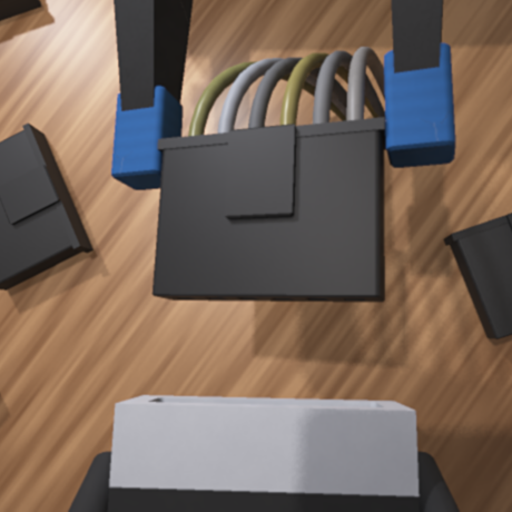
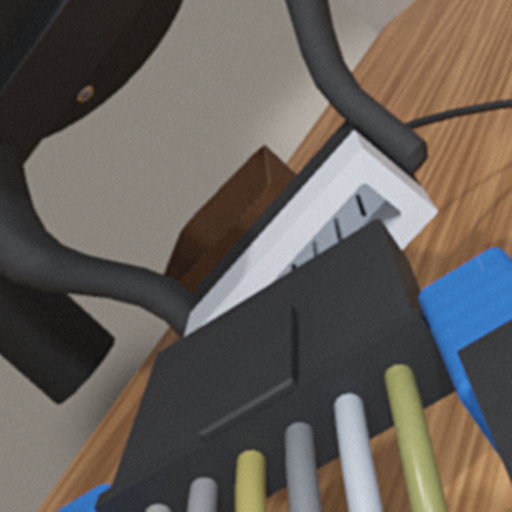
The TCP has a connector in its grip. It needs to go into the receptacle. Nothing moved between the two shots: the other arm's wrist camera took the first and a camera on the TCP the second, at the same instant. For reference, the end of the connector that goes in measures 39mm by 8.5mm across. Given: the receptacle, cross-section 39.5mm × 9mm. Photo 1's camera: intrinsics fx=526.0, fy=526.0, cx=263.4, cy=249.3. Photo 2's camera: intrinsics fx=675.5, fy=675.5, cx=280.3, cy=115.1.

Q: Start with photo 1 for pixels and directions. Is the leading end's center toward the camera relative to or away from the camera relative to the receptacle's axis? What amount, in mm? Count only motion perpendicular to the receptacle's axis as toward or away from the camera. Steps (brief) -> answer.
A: Photo 1: leading end at x=265, y=299, receptacle at x=265, y=402
Photo 2: leading end at x=280, y=309, receptacle at x=306, y=281
Let g be the gap along the axis, d the offset away from photo 1's camera, and s the offset to the right in photo 1
s ≈ -0.4 mm
In photo 1 it looks 16.7 mm out along the axis: 1.0 g + 0.09 d = 16.7
In photo 2 it looks -4.2 mm across the axis (right is positive): 0.73 d - 0.68 s = -4.2
Solving: g = 17.3 mm, d = -6.1 mm
Answer: Toward, 6.1 mm
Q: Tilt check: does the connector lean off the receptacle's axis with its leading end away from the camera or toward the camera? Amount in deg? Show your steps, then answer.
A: Leading end at x=265, y=299
20 mm back along its center line: x=269, y=185
If it were straight, that would be at x=267, y=185
The difference has a component of 0.2 px toward the camera
At about 1.78 px/mm, that's 0.2 / 1.78 = 0.1 mm
Its rear end leans asin(0.1 / 20) = 0° that way
Answer: 0 degrees
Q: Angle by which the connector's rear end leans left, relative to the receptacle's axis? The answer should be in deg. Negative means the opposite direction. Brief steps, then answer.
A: Leading end at x=265, y=299
20 mm back along its center line: x=269, y=185
If it were straight, that would be at x=267, y=185
The difference has a component of 2.2 px right
At about 5.68 px/mm, that's 2.2 / 5.68 = 0.4 mm
Its rear end leans asin(0.4 / 20) = 1° that way, so its leading end points left
Answer: -1
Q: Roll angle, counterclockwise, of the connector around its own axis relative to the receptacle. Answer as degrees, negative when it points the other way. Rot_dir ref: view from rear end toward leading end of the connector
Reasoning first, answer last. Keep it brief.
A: Across its leading end, its midline runs from x=162, y=298 to x=383, y=299
Matched to the receptacle, that would run from x=150, y=295 to x=381, y=303
So it's rolled about 16° clockwise
Answer: -16
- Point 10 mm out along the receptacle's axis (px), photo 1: x=266, y=343
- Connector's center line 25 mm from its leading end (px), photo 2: x=276, y=424
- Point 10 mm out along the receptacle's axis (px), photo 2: x=309, y=310
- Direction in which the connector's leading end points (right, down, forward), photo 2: [0.02, -0.22, 0.98]
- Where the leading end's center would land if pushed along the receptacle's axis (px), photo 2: x=280, y=259
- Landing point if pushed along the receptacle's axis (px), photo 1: x=263, y=405
